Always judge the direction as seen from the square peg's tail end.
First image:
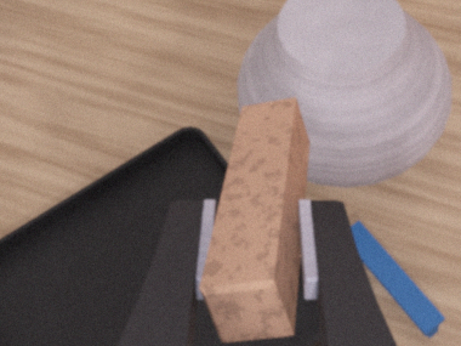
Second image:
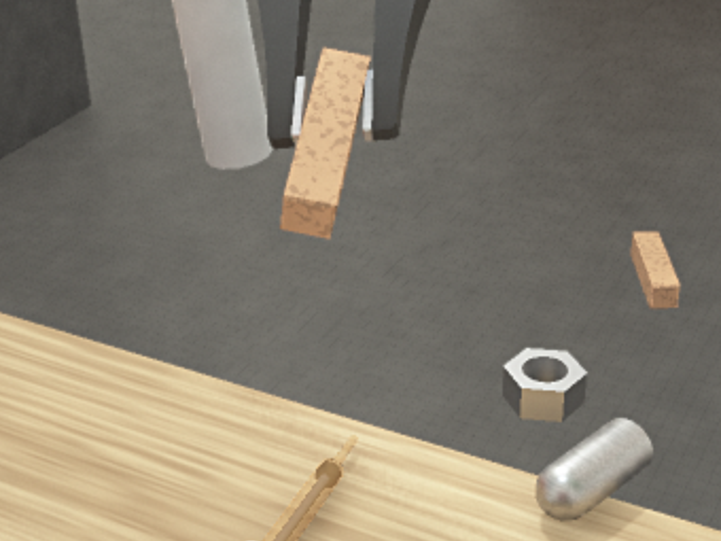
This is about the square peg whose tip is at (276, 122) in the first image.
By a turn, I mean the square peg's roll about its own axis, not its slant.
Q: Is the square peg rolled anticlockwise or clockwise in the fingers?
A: Anticlockwise
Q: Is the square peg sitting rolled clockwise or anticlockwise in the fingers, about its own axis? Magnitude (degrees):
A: 16° anticlockwise
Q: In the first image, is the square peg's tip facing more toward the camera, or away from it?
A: Away
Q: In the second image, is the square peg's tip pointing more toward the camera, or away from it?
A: Toward
